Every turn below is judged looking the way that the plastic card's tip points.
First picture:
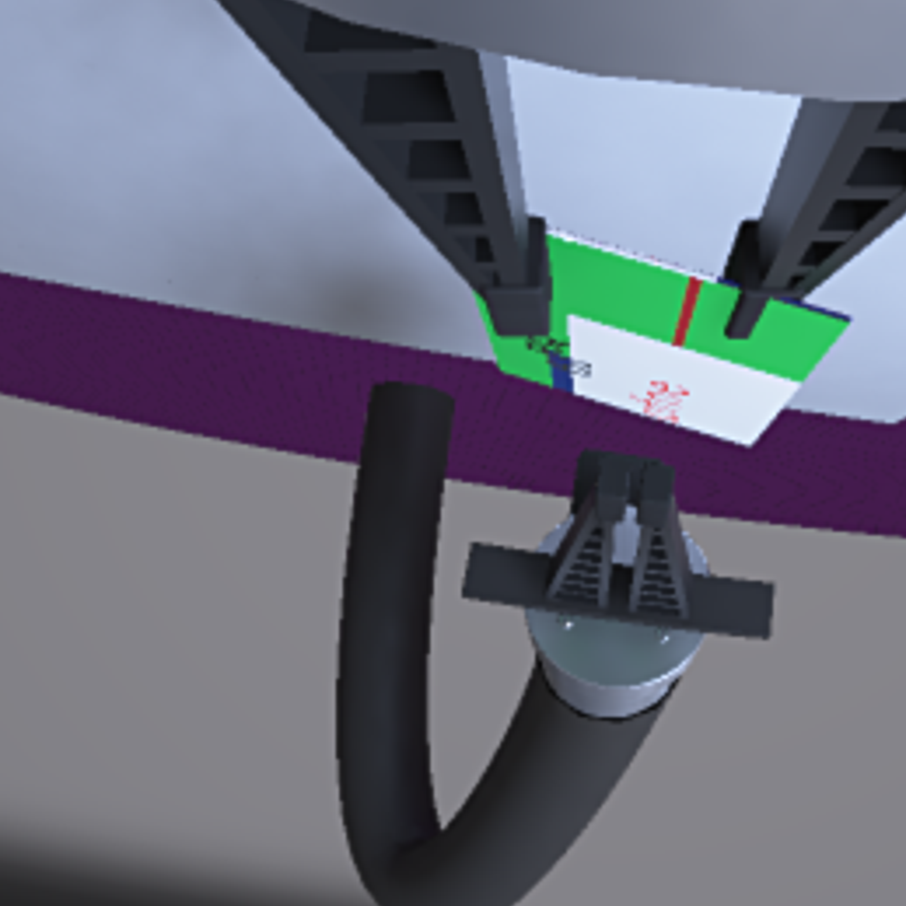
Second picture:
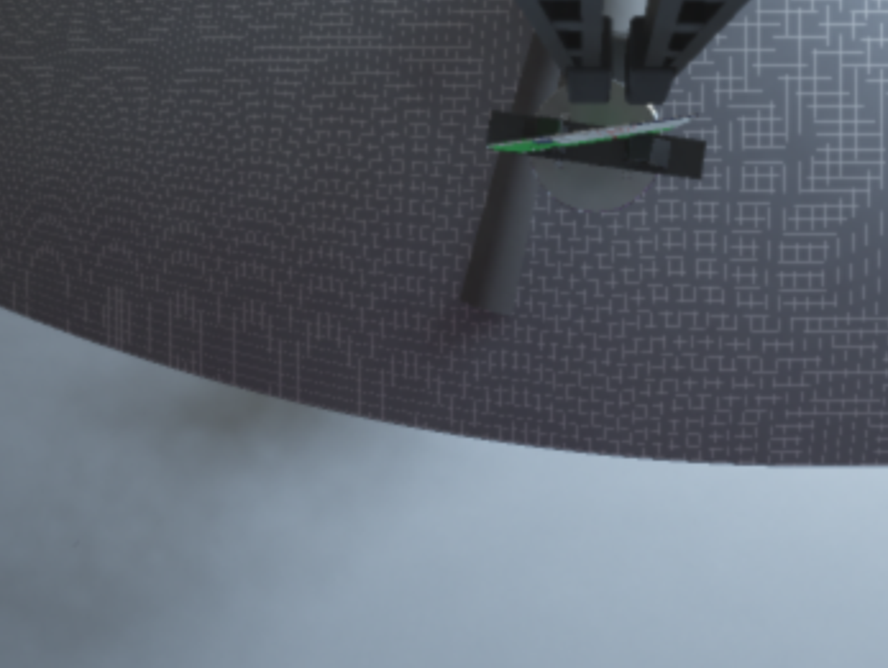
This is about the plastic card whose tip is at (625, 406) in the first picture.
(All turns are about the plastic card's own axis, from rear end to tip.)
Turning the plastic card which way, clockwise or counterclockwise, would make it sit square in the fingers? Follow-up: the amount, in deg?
Counterclockwise, 17°
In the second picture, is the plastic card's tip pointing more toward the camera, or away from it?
Toward
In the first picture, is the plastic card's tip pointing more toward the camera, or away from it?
Away
